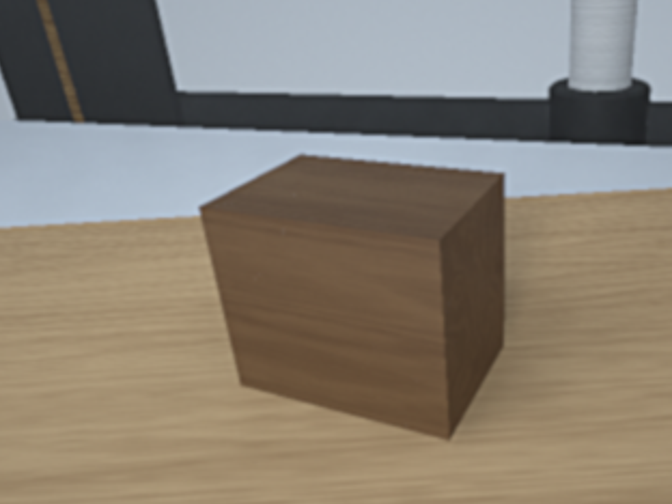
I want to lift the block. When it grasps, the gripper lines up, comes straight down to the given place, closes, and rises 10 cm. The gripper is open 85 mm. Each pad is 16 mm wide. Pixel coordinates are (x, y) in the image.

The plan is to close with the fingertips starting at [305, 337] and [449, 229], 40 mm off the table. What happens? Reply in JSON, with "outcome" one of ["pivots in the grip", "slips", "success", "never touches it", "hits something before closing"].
{"outcome": "success"}
